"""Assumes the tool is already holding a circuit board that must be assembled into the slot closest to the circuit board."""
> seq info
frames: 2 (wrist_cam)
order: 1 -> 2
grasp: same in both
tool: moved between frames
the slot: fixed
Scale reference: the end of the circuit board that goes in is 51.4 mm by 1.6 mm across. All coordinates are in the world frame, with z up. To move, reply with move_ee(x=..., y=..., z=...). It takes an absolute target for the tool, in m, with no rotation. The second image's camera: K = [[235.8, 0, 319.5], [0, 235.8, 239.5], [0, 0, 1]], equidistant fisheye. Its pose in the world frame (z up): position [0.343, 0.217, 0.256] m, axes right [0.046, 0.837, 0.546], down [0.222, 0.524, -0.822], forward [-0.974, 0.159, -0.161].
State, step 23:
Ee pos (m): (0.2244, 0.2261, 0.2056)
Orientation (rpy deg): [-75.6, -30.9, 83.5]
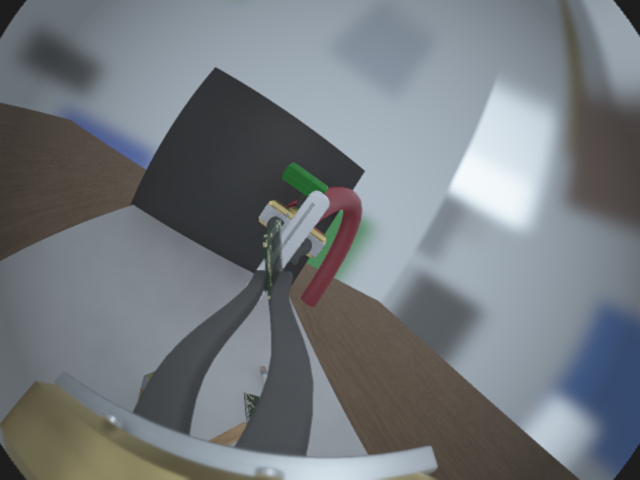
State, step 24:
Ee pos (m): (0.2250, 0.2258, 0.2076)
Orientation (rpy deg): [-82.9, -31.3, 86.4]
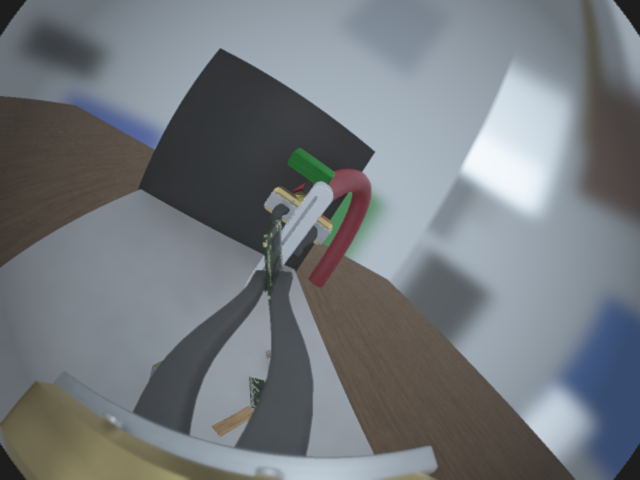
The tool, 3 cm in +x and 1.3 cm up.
move_ee(x=0.2550, y=0.2258, z=0.2206)

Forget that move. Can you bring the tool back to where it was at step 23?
move_ee(x=0.2244, y=0.2261, z=0.2056)

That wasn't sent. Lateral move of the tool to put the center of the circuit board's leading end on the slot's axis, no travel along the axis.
move_ee(x=0.2260, y=0.2252, z=0.2151)
